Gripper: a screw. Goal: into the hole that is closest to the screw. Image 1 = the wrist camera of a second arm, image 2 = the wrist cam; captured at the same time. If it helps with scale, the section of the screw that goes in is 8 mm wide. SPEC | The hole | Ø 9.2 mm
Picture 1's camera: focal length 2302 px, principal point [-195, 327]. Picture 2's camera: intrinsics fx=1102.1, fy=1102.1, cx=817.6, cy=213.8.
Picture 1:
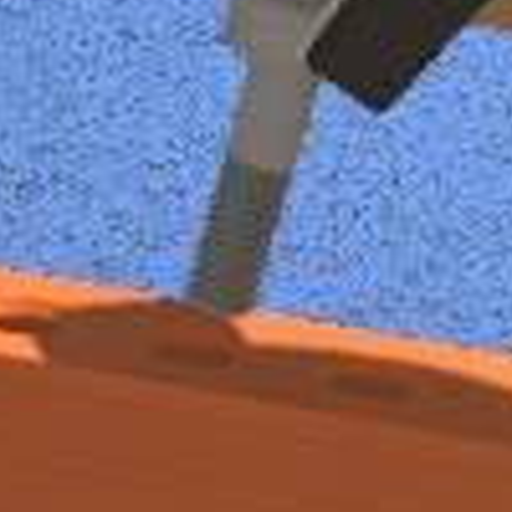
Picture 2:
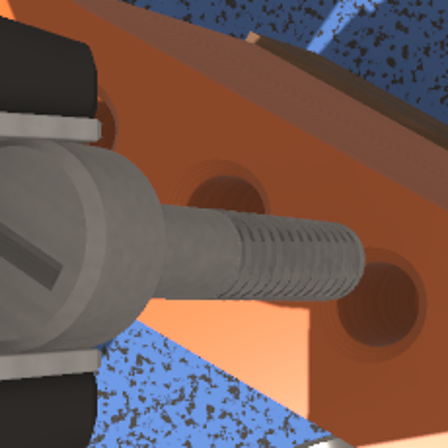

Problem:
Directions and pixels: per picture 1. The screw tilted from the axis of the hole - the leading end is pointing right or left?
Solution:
left

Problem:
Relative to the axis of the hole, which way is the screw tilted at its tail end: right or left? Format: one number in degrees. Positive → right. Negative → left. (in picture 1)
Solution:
9

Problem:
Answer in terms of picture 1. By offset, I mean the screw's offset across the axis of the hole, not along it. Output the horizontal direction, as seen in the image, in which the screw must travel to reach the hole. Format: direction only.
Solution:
left

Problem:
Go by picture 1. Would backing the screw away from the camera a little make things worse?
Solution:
No

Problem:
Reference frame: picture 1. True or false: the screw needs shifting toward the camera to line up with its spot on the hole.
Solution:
False
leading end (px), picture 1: [218, 302]
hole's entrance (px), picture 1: [194, 345]
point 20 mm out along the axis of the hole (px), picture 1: [214, 176]
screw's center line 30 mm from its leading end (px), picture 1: [293, 43]
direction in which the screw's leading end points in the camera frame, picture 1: [-0.19, 0.90, 0.39]
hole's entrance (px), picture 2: [370, 305]
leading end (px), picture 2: [332, 261]
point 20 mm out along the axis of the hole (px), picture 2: [261, 316]
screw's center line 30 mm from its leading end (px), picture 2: [69, 246]
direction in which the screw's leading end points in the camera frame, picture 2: [0.22, 0.08, 0.97]
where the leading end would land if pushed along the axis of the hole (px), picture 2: [367, 261]
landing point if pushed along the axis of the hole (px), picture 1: [211, 361]

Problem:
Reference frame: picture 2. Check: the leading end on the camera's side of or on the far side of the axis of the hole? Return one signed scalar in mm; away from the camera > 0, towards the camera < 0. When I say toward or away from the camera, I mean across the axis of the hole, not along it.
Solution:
0.2

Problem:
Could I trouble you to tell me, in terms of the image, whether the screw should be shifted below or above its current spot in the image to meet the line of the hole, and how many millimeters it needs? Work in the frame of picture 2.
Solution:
Below, 4.7 mm

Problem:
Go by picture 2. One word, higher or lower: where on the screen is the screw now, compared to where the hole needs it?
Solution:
higher

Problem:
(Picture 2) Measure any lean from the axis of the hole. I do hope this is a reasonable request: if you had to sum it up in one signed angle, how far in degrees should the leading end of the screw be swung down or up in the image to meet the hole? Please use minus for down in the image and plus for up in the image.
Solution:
+3°

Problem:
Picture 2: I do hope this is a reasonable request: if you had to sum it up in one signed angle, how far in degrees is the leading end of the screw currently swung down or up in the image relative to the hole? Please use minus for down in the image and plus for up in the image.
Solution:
-3°
